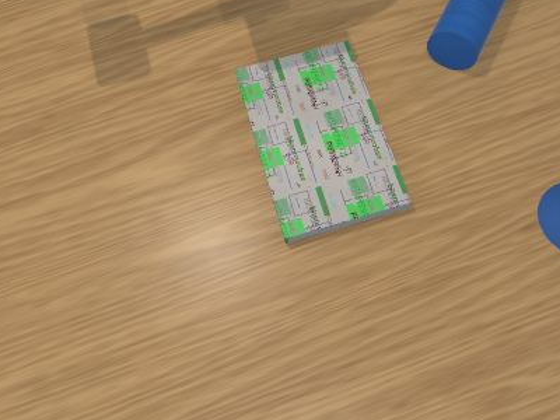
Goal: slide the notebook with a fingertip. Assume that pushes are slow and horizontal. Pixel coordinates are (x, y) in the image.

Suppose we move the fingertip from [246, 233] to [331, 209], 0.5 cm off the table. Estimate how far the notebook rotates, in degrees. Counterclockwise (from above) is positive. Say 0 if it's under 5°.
22
